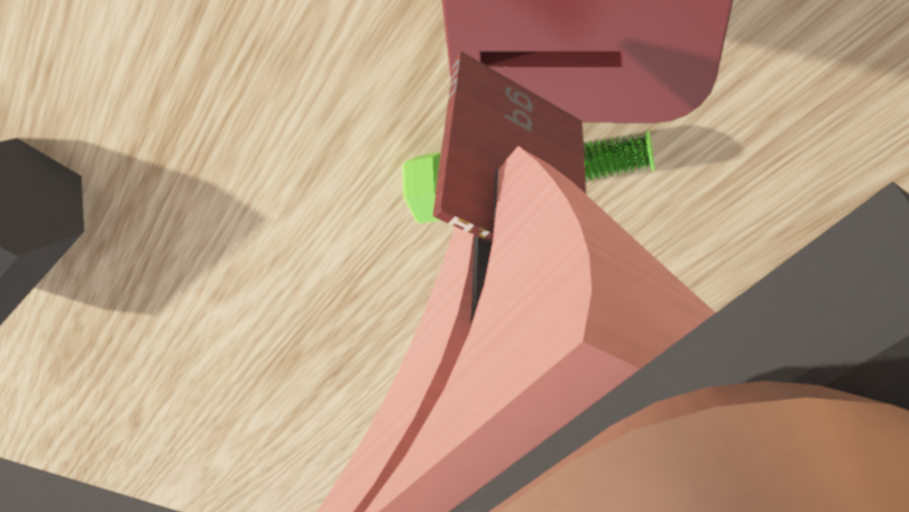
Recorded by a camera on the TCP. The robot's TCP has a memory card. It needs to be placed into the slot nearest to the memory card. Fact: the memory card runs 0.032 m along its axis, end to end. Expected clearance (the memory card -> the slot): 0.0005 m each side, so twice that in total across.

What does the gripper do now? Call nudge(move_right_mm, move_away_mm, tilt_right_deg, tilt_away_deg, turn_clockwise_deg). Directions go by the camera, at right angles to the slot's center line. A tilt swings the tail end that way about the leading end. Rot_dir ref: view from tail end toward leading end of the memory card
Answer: nudge(4.8, 1.5, -2, -6, -37)
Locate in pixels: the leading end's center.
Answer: (520, 90)
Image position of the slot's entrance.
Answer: (550, 59)
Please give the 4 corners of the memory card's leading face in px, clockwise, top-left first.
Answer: (460, 49), (582, 120), (574, 127), (453, 59)
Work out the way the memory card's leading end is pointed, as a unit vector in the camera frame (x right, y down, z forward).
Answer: [0.04, -0.77, 0.64]
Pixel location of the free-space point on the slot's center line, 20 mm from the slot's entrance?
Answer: (548, 127)
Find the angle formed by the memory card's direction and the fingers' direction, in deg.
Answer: 10
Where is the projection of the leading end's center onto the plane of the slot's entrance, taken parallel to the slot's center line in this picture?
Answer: (524, 50)
